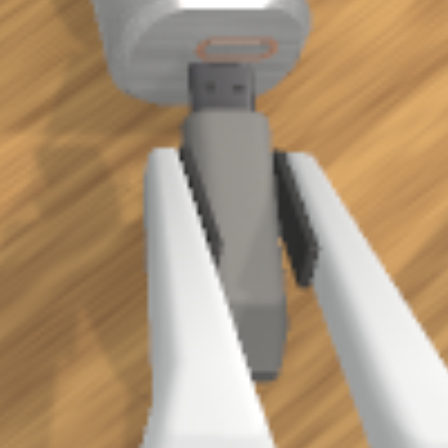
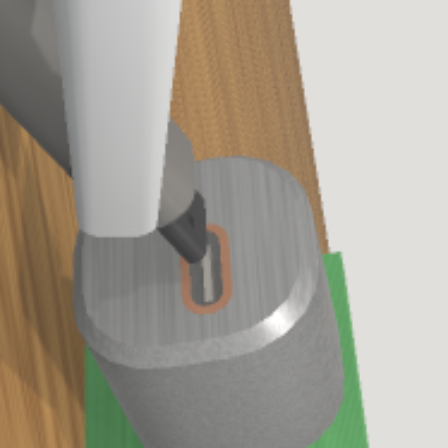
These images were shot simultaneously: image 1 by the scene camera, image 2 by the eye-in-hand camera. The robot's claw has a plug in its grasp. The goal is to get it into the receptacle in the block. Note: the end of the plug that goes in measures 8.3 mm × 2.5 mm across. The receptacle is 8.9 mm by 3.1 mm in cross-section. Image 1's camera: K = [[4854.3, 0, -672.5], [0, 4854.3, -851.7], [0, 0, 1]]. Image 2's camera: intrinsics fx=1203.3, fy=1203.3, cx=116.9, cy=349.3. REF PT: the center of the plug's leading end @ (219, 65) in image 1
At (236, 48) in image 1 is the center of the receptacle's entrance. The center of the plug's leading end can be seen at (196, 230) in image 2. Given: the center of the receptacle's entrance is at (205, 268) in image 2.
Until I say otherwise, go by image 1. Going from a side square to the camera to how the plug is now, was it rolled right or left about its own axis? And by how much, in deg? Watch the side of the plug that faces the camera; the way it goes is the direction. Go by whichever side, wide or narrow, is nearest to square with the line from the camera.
Can't tell exactly from this view: probably between 5° right and 33° right. A closer look or another angle would help.
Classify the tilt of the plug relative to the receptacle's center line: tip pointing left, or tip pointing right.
Right
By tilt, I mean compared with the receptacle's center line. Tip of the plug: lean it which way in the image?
Left
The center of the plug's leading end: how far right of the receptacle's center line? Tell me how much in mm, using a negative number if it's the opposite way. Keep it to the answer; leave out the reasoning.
-2.7
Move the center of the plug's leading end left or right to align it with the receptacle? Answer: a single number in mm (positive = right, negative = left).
2.7
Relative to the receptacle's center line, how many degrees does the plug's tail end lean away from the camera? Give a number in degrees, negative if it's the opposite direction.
15
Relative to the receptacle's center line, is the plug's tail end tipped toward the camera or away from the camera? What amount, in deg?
Away, 15°
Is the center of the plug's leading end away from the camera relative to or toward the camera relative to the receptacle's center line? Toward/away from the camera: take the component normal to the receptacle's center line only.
Toward
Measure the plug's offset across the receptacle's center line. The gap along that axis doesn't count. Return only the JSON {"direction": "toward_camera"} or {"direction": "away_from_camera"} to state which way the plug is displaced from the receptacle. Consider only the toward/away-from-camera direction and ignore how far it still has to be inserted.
{"direction": "toward_camera"}
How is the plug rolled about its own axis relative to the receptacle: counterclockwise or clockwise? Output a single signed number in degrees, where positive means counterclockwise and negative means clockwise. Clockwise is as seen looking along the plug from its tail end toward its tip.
1
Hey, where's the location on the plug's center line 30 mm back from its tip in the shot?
(240, 300)
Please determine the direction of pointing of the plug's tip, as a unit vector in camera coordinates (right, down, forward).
[0.00, -0.87, 0.49]
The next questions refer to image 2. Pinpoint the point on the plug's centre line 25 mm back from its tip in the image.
(43, 58)
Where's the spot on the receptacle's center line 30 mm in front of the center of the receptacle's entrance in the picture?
(122, 39)
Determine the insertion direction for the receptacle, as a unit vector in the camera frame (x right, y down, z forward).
[0.27, 0.52, 0.81]
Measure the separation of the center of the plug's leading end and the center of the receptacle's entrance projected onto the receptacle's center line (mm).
2.4 mm
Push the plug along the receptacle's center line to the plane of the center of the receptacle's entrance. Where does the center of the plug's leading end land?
(201, 245)
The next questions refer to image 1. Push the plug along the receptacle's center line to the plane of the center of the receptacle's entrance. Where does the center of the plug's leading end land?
(215, 49)
